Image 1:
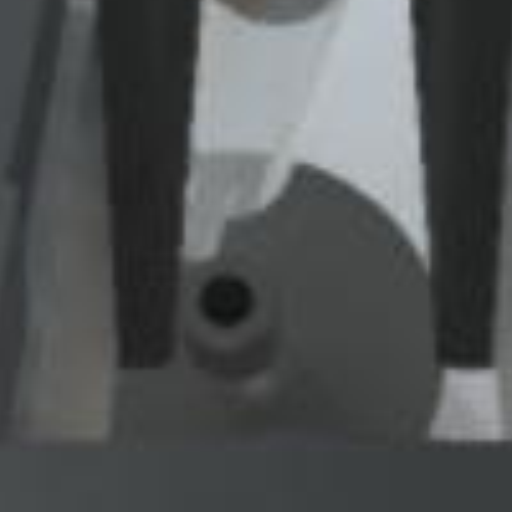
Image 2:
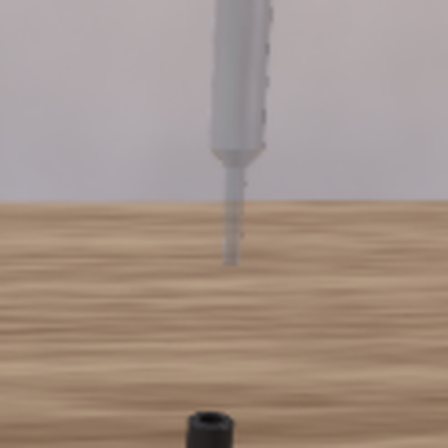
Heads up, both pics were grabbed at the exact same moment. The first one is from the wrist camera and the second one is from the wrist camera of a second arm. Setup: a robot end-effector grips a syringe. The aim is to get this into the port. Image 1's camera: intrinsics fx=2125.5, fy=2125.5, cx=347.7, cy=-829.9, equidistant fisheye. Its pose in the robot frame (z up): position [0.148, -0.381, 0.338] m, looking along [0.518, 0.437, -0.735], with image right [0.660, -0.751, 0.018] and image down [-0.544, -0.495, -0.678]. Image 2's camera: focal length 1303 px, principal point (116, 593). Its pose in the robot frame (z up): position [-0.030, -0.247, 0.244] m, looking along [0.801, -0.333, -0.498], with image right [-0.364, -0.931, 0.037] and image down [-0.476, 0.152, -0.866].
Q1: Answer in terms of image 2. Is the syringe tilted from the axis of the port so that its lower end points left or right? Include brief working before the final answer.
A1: Lower end at (231, 263)
30 mm back along its center line: (239, 77)
If it were straight, that would be at (245, 79)
The difference has a component of 6.3 px left
At about 6.12 px/mm, that's 6.3 / 6.12 = 1.0 mm
Its rear end leans asin(1.0 / 30) = 2° that way, so its lower end points right
=> right
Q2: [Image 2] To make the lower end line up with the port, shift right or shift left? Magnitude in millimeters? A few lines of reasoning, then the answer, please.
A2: Lower end at (231, 263), port at (211, 419)
Gap along the axis ≈ 29.9 mm
Pushed straight in, it lands at (218, 423)
Its miss has a component of 7.3 px right
Scale that way ≈ 5.4 px/mm
Offset = 7.3 / 5.4 = 1.4 mm
=> 1.4 mm left
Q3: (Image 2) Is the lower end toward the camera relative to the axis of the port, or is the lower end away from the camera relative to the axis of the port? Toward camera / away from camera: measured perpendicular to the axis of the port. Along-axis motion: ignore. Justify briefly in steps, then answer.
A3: Image 2: lower end at (231, 263), port at (211, 419)
Image 1: lower end at (196, 241), port at (226, 300)
Let g be the gap along the axis, d the offset away from image 2's camera, and s the offset to the right in image 2
s ≈ 1.4 mm
In image 2 it looks 27.0 mm out along the axis: 0.93 g + 0.37 d = 27.0
In image 1 it looks -1.5 mm across the axis (right is positive): 0.98 d + 0.21 s = -1.5
Solving: g = 29.8 mm, d = -1.8 mm
=> toward
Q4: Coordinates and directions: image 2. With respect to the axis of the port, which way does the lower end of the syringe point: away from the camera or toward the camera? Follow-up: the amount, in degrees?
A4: 9 degrees toward
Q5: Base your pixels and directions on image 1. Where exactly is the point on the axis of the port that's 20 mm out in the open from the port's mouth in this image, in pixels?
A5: (218, 248)
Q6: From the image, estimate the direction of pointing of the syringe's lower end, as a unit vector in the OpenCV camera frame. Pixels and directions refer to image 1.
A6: [-0.14, 0.73, 0.67]
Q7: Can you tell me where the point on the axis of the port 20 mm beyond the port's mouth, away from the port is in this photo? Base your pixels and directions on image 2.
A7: (219, 314)
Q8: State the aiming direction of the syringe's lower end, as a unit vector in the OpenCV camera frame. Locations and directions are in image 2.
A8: [-0.02, 0.93, 0.36]
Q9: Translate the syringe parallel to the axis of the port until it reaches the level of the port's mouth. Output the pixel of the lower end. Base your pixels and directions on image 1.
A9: (212, 321)
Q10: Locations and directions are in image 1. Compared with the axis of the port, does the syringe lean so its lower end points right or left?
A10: left
